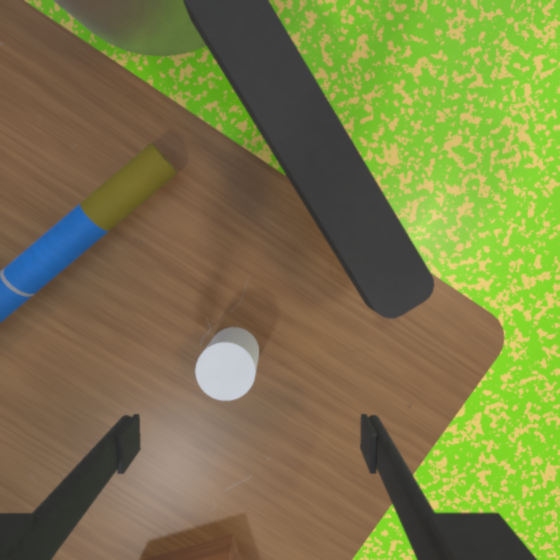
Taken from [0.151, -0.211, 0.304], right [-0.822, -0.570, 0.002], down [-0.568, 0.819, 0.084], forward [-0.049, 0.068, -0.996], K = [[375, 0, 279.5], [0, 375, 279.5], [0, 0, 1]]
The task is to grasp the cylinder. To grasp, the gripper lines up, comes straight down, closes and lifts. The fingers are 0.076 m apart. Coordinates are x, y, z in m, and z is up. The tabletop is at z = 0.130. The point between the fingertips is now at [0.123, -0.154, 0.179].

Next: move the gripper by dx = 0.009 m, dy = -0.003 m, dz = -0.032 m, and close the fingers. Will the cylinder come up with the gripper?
Yes.
